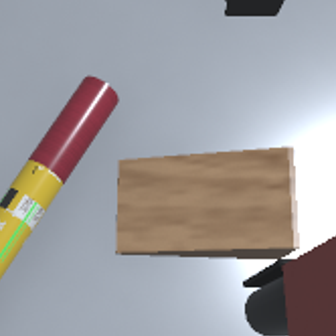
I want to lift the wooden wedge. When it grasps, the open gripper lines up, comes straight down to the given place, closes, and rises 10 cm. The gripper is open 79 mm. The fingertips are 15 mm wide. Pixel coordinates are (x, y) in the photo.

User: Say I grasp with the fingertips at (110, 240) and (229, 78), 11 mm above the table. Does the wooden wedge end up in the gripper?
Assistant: No.
